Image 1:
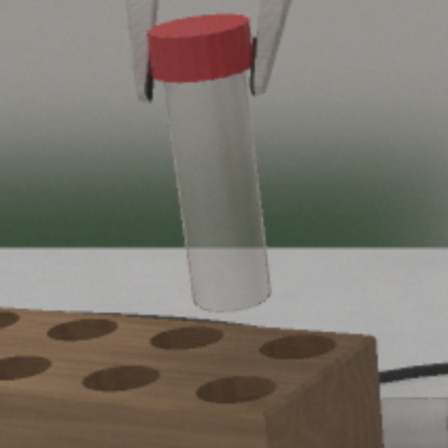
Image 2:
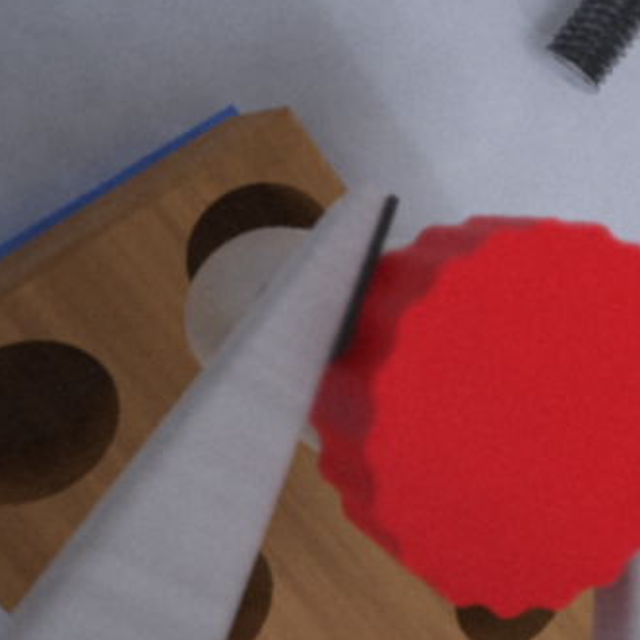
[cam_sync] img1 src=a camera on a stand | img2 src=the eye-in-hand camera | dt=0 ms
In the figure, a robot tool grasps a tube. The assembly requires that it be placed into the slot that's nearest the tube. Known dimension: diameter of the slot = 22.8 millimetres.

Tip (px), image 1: (232, 299)
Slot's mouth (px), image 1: (236, 389)
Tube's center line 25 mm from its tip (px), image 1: (221, 214)
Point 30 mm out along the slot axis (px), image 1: (226, 286)
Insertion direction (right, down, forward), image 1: [0.10, 0.95, 0.31]
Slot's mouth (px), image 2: (264, 253)
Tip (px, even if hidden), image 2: (271, 308)
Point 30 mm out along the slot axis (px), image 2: (310, 273)
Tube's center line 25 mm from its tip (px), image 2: (327, 328)
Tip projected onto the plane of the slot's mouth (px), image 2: (238, 287)
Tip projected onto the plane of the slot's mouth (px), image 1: (240, 381)
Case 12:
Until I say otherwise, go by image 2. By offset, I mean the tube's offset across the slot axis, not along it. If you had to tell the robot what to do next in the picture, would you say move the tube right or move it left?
I'd say move it right.
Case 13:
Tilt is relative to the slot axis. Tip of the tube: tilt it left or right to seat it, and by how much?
Right by 3°
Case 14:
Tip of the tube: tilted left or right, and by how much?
Left by 3°
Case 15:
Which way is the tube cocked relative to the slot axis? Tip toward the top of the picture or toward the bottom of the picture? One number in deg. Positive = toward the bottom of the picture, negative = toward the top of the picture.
2
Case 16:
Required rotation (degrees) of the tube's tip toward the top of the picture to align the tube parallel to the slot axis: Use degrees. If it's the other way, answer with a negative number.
2
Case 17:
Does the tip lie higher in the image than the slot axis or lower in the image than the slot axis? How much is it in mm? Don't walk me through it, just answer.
Lower, 5.1 mm
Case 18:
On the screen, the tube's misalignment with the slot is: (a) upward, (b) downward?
(b) downward
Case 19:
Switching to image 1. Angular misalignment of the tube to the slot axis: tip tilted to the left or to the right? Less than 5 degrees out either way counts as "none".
none
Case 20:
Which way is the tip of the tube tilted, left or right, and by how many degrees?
Right, 2 degrees
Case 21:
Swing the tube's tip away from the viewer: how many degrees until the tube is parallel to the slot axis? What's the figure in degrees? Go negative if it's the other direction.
-3
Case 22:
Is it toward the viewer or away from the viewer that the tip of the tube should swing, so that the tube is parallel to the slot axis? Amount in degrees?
Toward, 3 degrees
